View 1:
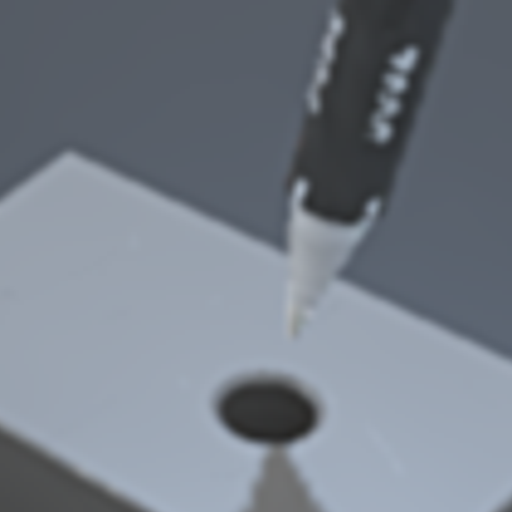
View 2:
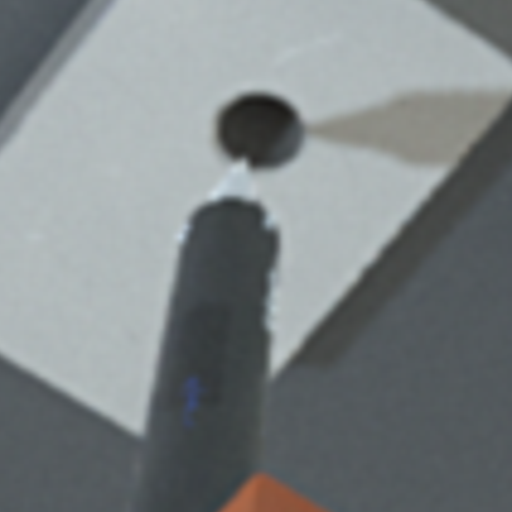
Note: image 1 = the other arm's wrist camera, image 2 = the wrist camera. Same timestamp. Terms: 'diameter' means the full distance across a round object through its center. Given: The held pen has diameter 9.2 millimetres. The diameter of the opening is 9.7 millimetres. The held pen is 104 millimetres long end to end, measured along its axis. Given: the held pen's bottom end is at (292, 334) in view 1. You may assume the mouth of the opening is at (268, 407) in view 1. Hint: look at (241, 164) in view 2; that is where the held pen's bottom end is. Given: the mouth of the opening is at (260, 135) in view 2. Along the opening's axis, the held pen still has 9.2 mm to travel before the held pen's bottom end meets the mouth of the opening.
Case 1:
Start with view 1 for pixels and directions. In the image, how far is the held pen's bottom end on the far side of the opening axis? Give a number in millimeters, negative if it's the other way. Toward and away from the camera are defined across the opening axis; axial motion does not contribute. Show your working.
View 1: leading end at (292, 334), opening at (268, 407)
View 2: leading end at (241, 164), opening at (260, 135)
Let g be the gap along the axis, d the offset away from view 1's camera, and s the offset to the right in view 1
s ≈ 1.6 mm
In view 1 it looks 7.3 mm out along the axis: 0.74 g + 0.67 d = 7.3
In view 2 it looks -1.1 mm across the axis (right is positive): -0.98 d - 0.18 s = -1.1
Solving: g = 9.1 mm, d = 0.8 mm
So: 0.8
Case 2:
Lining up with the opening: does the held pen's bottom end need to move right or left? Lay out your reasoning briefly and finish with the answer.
Leading end at (292, 334), opening at (268, 407)
Gap along the axis ≈ 9.2 mm
Pushed straight in, it lands at (285, 404)
Its miss has a component of 17.0 px right
Scale that way ≈ 10.46 px/mm
Offset = 17.0 / 10.46 = 1.6 mm
So: Left
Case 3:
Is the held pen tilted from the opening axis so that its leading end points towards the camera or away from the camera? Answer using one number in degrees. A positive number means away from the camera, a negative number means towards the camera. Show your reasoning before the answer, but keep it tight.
Leading end at (292, 334)
30 mm back along its center line: (364, 104)
If it were straight, that would be at (316, 81)
The difference has a component of 15.5 px towards the camera
At about 6.43 px/mm, that's 15.5 / 6.43 = 2.4 mm
Its rear end leans asin(2.4 / 30) = 5° that way, so its leading end points away from the camera
So: 5
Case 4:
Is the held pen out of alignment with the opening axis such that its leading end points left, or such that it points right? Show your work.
Leading end at (292, 334)
30 mm back along its center line: (364, 104)
If it were straight, that would be at (316, 81)
The difference has a component of 49.4 px right
At about 11.8 px/mm, that's 49.4 / 11.8 = 4.2 mm
Its rear end leans asin(4.2 / 30) = 8° that way, so its leading end points left
So: Left
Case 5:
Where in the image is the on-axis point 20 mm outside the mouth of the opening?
(282, 252)
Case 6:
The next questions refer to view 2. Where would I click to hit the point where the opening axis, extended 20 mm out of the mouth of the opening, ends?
(233, 232)
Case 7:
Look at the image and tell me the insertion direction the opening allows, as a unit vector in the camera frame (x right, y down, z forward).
[0.01, -0.39, 0.92]
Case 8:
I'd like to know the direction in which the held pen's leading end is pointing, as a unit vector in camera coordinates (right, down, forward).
[-0.08, -0.27, 0.96]
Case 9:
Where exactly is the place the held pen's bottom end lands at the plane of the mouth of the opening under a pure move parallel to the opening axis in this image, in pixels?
(253, 122)
